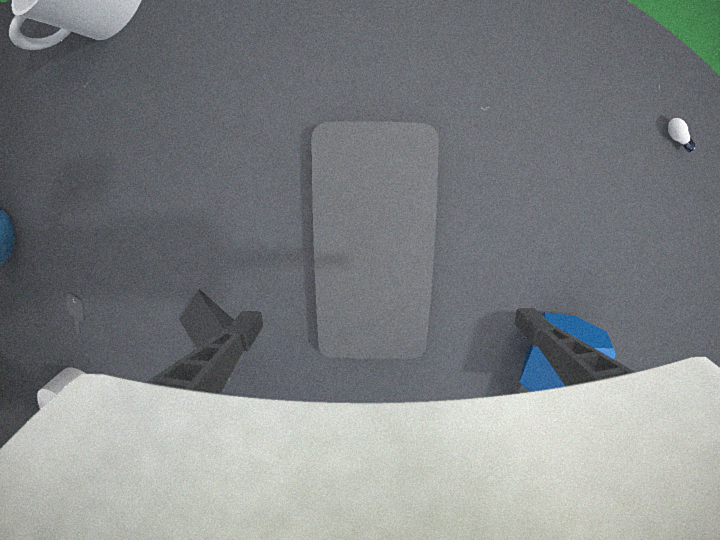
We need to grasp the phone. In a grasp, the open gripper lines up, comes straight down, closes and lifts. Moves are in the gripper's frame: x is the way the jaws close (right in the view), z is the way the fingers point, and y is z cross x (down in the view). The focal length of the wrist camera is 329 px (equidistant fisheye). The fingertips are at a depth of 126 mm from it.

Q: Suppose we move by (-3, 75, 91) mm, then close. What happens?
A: A finger catches its edge, and pushes it aside.
